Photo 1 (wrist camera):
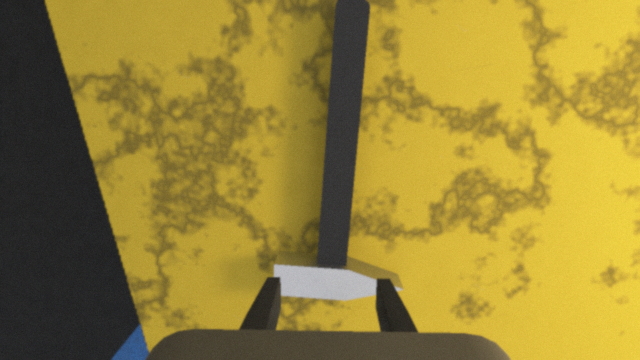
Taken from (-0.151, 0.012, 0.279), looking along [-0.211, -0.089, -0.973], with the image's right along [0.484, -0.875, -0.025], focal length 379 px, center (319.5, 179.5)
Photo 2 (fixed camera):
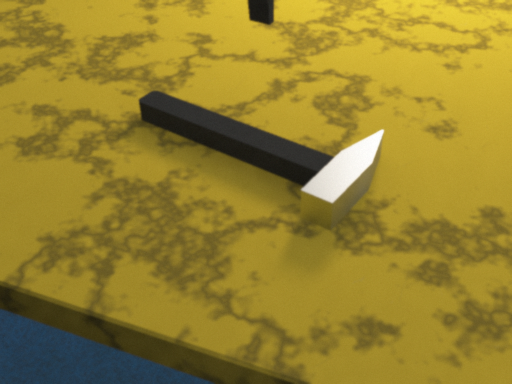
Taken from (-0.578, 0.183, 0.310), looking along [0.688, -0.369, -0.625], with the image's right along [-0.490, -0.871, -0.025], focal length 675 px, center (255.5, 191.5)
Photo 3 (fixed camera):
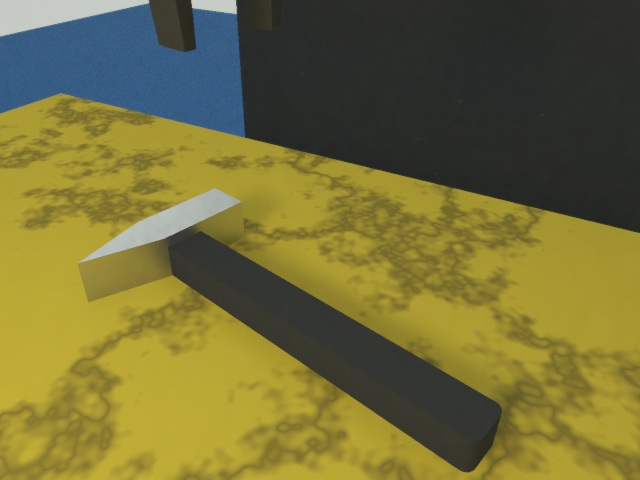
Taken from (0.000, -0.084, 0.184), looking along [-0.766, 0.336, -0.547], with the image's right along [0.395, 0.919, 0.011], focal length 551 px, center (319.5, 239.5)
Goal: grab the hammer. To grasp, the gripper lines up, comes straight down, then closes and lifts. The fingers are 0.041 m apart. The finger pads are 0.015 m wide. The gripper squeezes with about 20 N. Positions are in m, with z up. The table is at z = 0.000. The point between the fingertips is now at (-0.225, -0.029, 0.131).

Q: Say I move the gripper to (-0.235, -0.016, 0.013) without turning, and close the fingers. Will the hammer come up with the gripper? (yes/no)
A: no

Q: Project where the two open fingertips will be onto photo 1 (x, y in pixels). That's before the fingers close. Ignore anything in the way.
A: (278, 213) and (334, 213)

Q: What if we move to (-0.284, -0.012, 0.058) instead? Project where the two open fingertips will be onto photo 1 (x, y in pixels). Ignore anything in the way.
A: (229, 294) and (292, 295)

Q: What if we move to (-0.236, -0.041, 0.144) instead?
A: (290, 343) and (391, 344)

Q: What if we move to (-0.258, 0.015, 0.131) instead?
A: (157, 305) and (250, 307)

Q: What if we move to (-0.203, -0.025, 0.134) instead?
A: (294, 250) and (394, 251)
